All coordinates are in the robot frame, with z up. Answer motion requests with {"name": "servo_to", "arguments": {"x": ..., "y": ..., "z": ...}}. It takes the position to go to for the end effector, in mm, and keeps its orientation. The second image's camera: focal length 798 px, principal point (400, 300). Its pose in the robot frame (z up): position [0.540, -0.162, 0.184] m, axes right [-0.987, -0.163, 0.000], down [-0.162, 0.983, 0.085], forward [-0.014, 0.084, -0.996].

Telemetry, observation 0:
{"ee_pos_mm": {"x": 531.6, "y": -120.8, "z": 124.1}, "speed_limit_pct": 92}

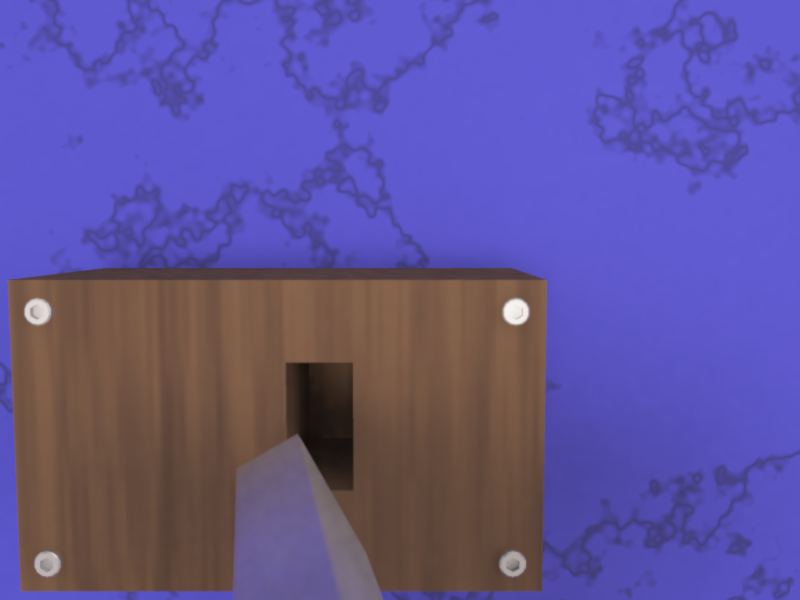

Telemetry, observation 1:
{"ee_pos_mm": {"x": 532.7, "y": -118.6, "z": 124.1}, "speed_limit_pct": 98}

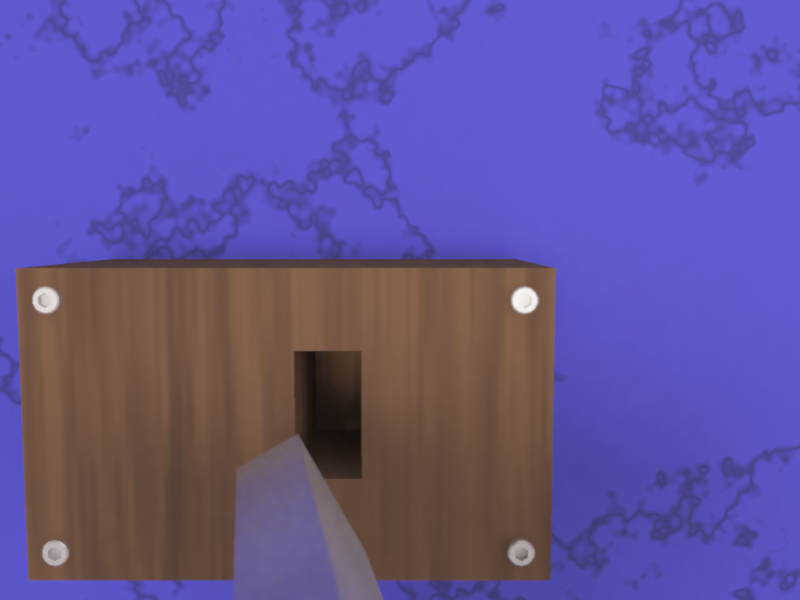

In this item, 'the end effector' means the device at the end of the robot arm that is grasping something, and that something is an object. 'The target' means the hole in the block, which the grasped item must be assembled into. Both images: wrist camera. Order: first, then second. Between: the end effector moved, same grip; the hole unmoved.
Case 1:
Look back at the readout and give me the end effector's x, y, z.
{"x": 532.7, "y": -118.6, "z": 124.1}
